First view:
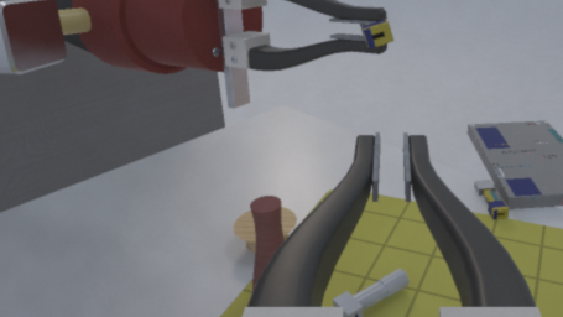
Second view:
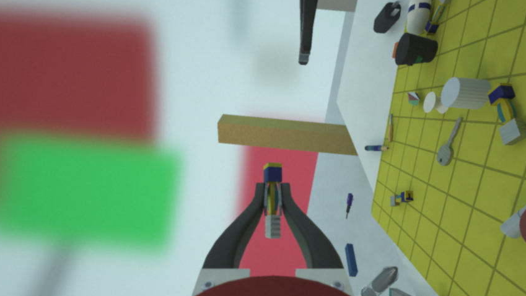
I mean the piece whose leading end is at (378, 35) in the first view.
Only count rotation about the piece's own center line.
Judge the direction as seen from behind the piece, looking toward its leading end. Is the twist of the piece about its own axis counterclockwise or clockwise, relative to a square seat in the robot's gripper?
clockwise
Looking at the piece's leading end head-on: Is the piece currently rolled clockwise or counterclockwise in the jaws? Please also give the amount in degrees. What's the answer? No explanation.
counterclockwise, 16°
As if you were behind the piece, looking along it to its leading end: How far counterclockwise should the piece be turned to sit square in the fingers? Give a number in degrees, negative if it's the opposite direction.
16
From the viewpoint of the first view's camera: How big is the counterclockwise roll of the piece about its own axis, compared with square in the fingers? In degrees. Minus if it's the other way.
16
